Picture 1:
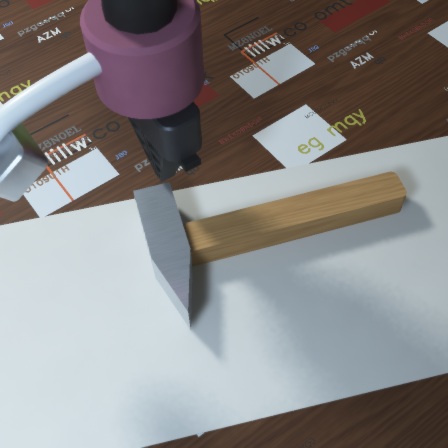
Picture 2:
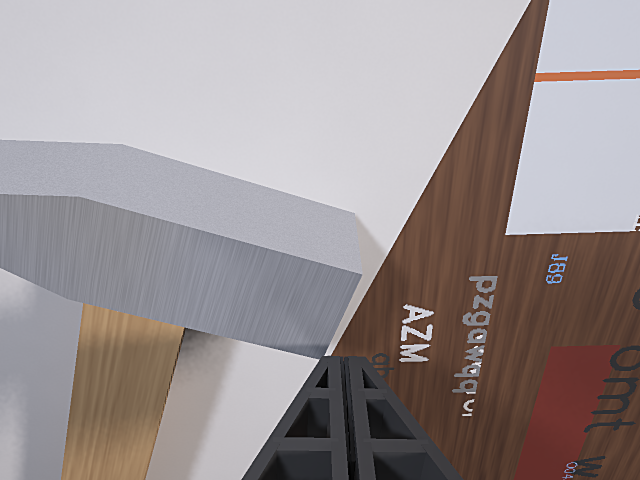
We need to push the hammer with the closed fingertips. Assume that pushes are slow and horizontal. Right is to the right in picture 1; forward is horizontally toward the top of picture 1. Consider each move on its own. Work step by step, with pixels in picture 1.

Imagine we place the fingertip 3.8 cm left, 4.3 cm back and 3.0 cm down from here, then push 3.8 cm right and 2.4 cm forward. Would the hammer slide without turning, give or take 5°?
Center of mass: [179, 241]
Path: [117, 241] to [166, 215]
Looking along the push, its line passes 3.3 cm left of the center of mass.
Pushing on the left turns it clockwise.
Answer: No

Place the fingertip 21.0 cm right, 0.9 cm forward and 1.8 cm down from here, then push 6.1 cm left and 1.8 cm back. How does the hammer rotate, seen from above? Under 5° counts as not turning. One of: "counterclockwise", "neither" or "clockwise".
Center of mass: [179, 241]
Path: [426, 177] to [352, 195]
The line of the push goes through the center of mass.
That leaves almost no lever to turn it.
Answer: neither

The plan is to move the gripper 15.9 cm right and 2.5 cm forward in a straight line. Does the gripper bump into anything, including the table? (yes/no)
Path of the gripper's tip: [164, 174] to [364, 147]
Height above the table: 3.4 cm to 3.4 cm
Nothing is in the way.
Answer: no

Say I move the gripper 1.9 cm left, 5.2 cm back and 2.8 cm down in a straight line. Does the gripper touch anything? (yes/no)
Path of the gripper's tip: [164, 174] to [140, 249]
Height above the table: 3.4 cm to 0.6 cm
After 1.2 cm, a finger hits the hammer at [165, 184].
Answer: yes
